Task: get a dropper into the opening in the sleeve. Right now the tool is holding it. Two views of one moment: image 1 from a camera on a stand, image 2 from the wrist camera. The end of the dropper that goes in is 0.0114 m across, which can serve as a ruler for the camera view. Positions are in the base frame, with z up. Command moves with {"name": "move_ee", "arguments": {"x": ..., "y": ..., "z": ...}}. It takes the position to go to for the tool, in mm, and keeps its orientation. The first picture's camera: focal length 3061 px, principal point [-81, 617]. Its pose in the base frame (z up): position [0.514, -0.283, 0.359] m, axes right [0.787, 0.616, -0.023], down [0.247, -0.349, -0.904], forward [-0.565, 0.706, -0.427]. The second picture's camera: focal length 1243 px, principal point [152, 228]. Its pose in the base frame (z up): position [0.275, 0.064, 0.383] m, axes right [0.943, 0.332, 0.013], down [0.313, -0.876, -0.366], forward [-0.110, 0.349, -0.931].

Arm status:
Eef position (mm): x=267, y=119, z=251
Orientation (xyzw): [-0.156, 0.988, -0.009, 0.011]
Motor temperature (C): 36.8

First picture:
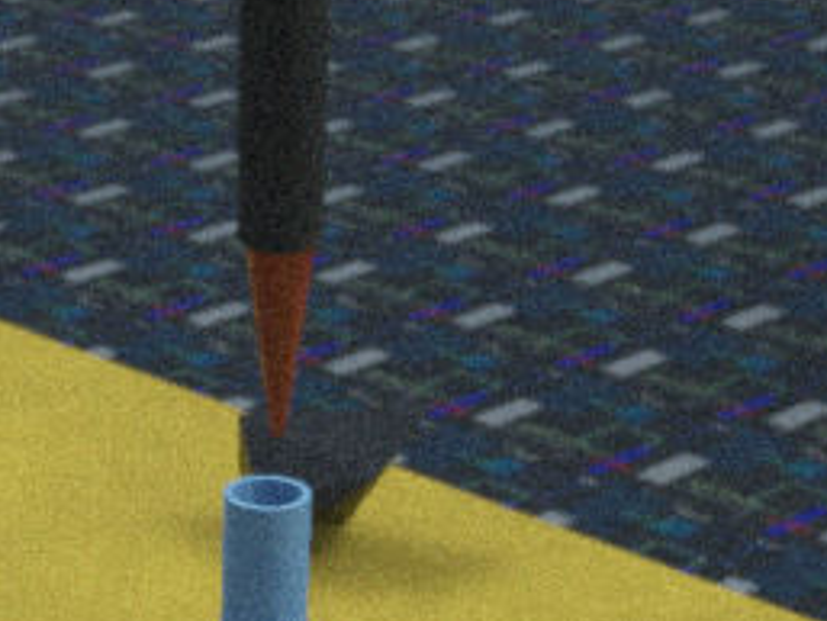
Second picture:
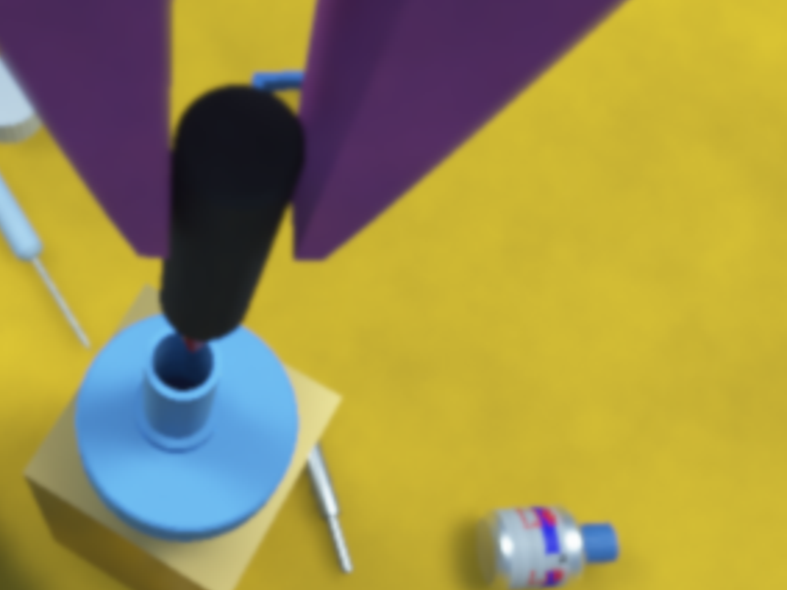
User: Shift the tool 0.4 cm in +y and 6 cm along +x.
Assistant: {"name": "move_ee", "arguments": {"x": 327, "y": 123, "z": 251}}
